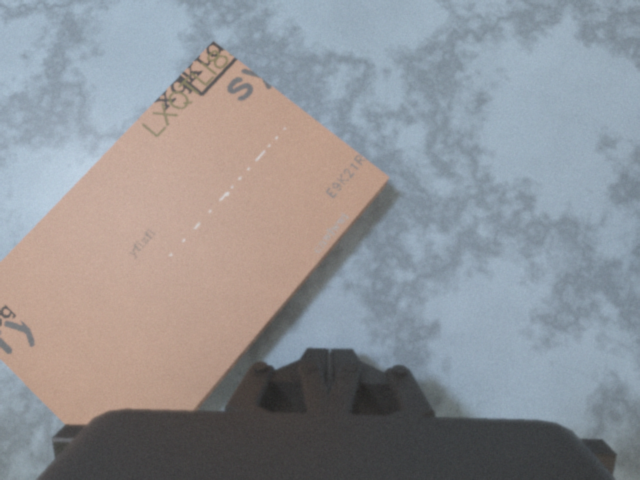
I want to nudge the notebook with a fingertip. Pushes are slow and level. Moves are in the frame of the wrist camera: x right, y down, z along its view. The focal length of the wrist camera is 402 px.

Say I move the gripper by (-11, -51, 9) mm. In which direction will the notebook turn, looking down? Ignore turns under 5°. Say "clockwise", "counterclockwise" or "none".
counterclockwise

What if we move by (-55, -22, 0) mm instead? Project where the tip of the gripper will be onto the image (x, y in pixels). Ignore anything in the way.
(176, 314)
